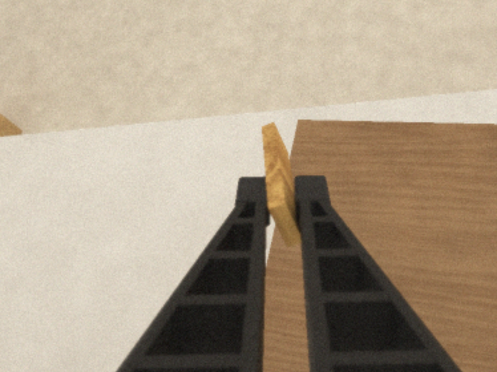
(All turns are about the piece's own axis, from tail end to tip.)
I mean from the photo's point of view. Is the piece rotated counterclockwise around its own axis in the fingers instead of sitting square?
Yes
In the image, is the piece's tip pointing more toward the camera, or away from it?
Away
